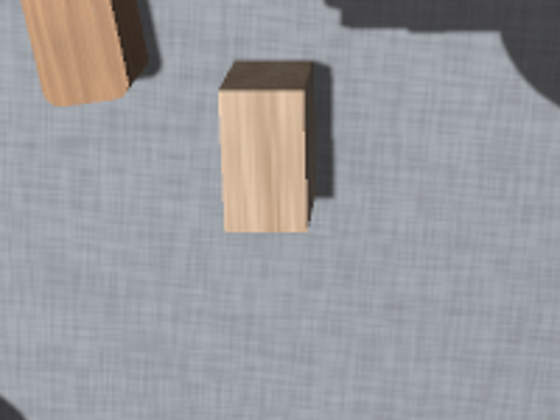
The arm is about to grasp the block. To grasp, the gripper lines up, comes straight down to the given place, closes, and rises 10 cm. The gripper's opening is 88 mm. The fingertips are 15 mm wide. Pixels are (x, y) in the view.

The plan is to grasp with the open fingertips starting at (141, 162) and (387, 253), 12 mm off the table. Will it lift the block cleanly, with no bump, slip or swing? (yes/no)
yes
